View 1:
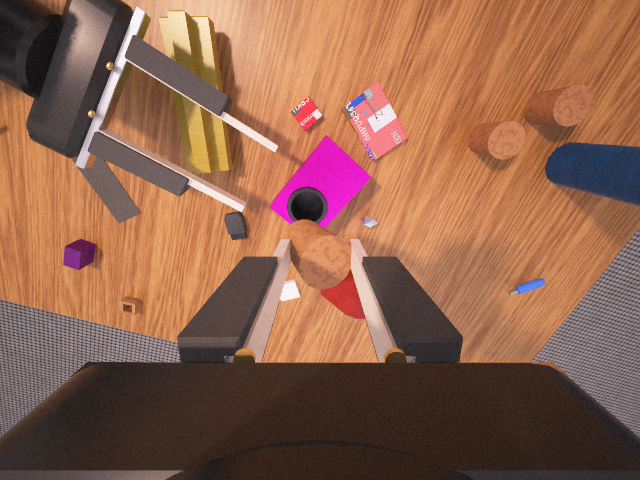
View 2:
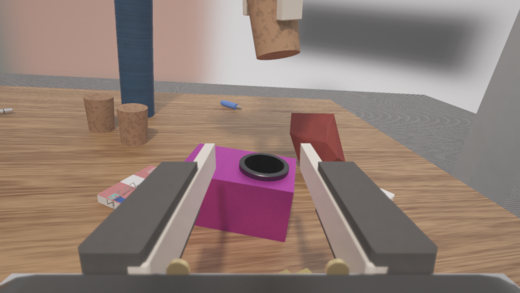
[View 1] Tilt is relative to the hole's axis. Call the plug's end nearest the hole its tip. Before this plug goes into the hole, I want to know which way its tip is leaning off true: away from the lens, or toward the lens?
Away from the lens
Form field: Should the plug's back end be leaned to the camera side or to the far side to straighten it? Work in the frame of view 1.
The back end should be leaned 5° to the far side.
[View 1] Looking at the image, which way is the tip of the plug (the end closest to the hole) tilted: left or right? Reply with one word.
left
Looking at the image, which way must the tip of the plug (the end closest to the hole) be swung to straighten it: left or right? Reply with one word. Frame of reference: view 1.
right
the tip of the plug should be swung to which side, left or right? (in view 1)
right
